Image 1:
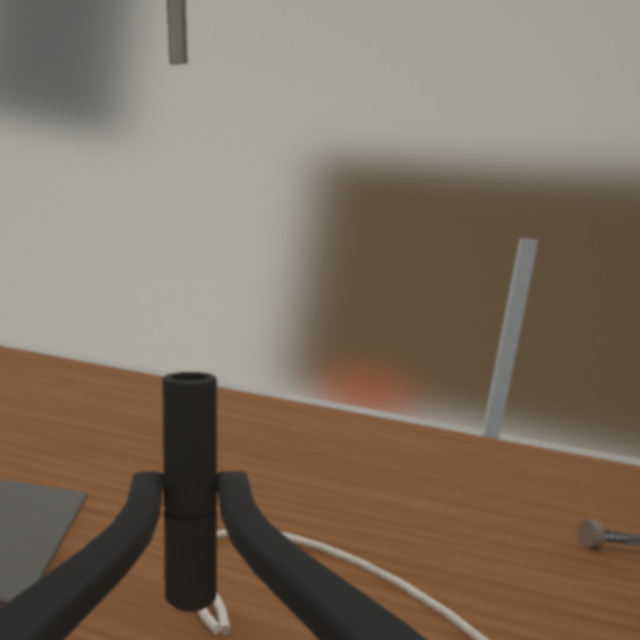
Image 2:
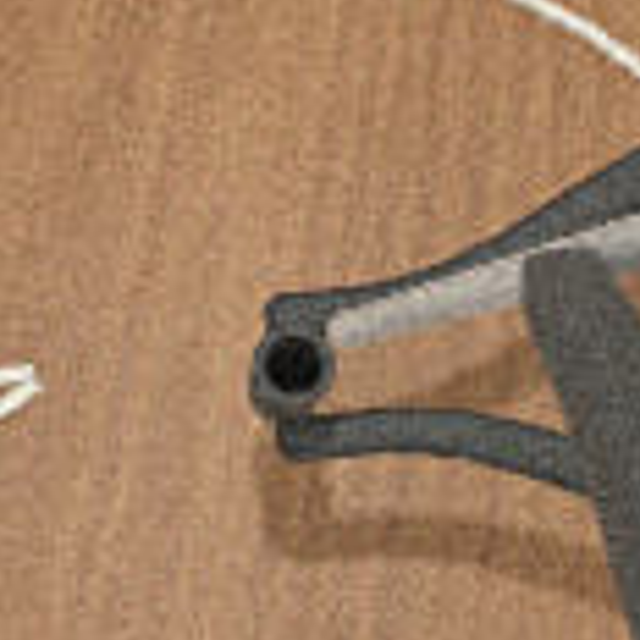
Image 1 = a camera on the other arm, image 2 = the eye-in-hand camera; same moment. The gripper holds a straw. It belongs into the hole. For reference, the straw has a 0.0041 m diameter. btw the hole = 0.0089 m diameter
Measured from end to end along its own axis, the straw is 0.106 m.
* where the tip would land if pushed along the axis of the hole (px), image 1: (180, 379)
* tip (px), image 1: (178, 63)
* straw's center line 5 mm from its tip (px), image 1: (177, 37)
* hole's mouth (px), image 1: (189, 376)
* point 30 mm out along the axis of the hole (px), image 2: (302, 347)
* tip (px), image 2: (346, 330)
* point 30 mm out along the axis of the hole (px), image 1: (188, 245)

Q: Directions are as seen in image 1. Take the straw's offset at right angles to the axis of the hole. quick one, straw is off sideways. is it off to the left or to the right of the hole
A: to the left
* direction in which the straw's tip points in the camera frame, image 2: [-0.27, 0.10, 0.96]

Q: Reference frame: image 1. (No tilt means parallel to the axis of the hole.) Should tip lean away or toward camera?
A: toward

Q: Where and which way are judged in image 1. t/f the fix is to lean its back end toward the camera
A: false
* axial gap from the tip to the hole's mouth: 68.1 mm
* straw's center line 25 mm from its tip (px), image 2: (420, 308)
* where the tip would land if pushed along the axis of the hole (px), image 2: (316, 376)
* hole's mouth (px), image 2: (294, 365)

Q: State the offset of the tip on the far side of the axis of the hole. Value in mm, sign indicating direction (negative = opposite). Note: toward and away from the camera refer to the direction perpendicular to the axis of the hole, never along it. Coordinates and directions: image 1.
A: -3.0

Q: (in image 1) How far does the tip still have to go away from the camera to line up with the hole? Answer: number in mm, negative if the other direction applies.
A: 3.0
